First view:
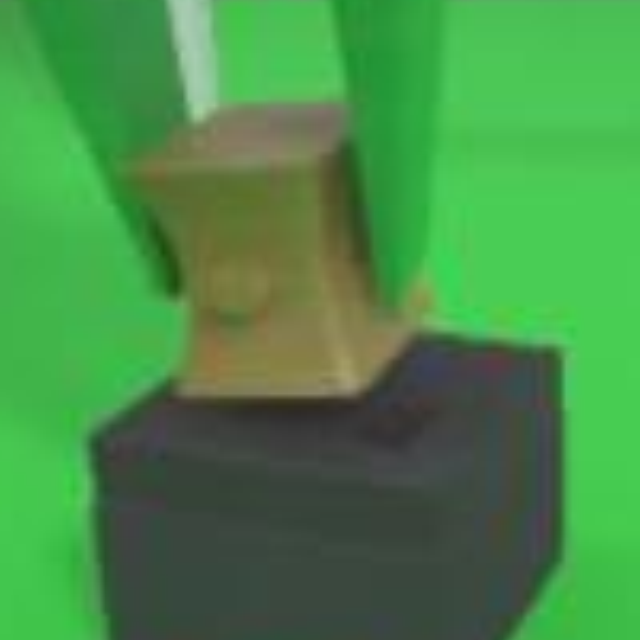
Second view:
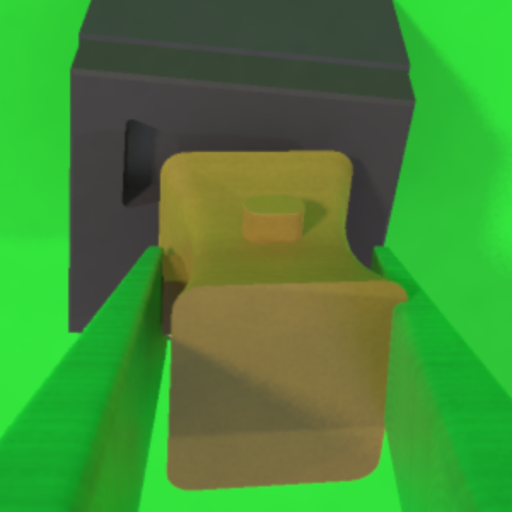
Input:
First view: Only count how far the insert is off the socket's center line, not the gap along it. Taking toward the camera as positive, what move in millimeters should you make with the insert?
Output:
14.9 mm
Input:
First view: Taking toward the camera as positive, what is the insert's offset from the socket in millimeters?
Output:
-14.9 mm
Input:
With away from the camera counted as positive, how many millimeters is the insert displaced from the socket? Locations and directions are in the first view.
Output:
14.9 mm
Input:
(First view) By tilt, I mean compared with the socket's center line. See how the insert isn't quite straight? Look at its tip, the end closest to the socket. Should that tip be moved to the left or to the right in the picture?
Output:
Left
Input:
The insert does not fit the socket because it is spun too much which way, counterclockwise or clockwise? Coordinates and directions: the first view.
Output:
counterclockwise
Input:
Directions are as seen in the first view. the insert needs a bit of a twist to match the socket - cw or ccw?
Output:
cw
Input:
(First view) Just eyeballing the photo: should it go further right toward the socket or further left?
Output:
It should go further right.
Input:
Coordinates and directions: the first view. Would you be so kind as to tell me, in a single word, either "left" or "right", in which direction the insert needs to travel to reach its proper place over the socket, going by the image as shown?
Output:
right
